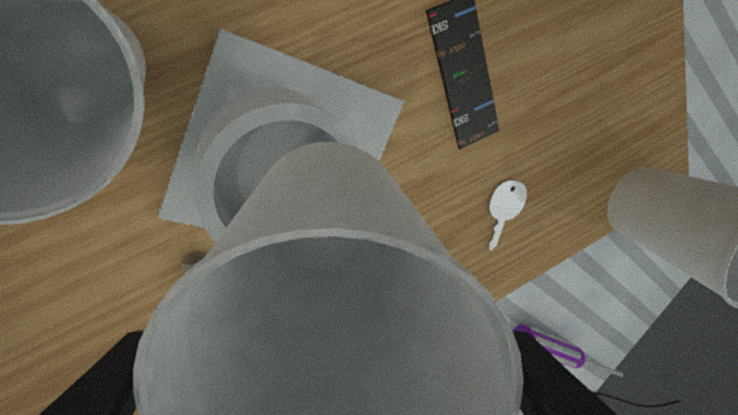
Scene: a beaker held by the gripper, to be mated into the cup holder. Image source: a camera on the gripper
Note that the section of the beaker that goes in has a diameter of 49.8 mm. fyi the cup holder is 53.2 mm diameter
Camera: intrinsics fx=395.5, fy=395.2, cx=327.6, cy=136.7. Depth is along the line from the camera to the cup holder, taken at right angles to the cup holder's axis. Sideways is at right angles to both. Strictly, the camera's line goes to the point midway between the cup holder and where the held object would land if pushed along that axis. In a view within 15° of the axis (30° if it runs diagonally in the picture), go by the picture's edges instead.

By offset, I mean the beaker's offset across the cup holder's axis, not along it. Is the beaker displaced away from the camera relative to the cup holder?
Yes
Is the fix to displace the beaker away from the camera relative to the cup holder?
No
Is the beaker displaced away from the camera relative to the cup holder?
Yes
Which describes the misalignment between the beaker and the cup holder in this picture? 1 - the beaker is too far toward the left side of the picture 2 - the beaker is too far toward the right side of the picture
2
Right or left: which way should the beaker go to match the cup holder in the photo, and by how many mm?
Left, 9.2 mm
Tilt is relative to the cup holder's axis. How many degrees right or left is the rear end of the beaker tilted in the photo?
15° left.
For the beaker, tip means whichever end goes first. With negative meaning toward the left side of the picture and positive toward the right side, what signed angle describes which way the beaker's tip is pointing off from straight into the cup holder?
+15°
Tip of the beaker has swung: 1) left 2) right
2
